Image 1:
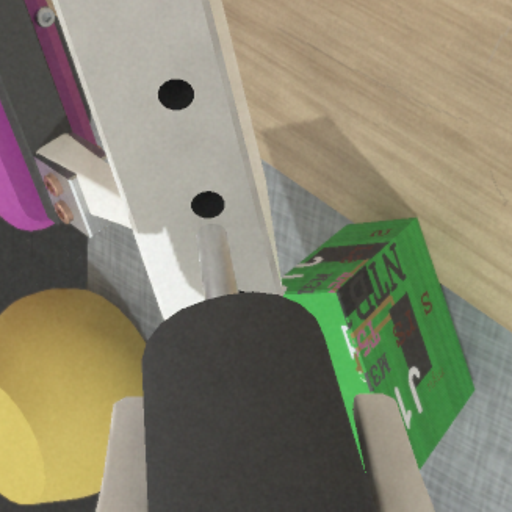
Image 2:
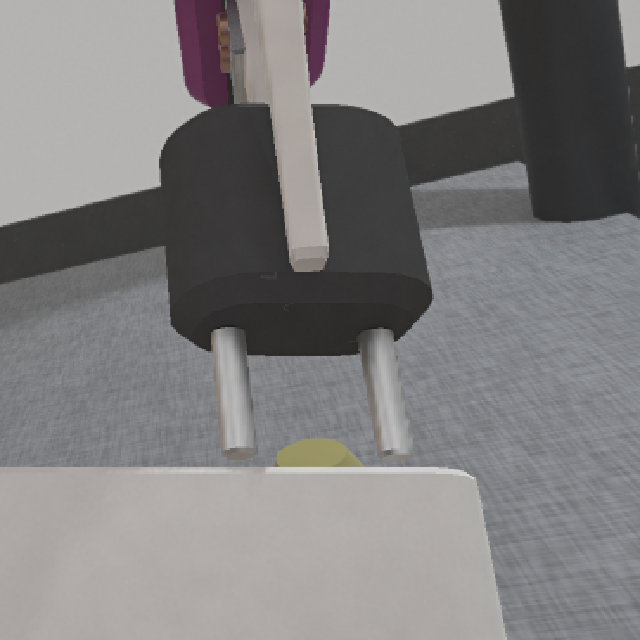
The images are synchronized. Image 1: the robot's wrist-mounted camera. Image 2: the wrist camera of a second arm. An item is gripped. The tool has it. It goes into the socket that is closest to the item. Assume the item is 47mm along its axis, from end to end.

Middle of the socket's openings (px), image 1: [222, 255]
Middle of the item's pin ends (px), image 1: [225, 283]
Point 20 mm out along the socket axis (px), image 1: [230, 362]
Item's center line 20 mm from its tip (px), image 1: [245, 396]
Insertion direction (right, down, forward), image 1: [-0.02, -0.47, 0.88]
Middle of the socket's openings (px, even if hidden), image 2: [302, 486]
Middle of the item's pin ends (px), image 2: [318, 457]
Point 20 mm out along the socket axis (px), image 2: [284, 329]
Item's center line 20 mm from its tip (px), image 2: [297, 308]
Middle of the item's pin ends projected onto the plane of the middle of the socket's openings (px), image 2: [321, 485]
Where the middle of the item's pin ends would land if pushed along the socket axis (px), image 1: [224, 267]
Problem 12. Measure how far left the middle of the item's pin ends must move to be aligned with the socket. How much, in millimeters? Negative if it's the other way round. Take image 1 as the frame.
0
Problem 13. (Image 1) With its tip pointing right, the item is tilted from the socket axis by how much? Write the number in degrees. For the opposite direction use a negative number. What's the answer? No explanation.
-4
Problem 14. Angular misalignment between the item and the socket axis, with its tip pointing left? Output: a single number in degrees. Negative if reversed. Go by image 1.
4
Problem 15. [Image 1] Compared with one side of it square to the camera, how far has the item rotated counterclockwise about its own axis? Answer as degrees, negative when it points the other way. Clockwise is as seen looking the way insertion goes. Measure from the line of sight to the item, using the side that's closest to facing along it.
5
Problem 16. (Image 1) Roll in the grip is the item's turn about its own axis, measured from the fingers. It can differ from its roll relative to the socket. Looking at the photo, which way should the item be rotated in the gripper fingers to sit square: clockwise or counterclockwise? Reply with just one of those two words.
clockwise
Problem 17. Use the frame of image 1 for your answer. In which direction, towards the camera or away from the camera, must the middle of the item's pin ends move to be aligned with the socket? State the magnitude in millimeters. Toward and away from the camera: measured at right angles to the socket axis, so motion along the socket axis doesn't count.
2 mm towards
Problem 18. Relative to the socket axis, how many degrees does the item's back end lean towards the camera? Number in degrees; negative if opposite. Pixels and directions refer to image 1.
0
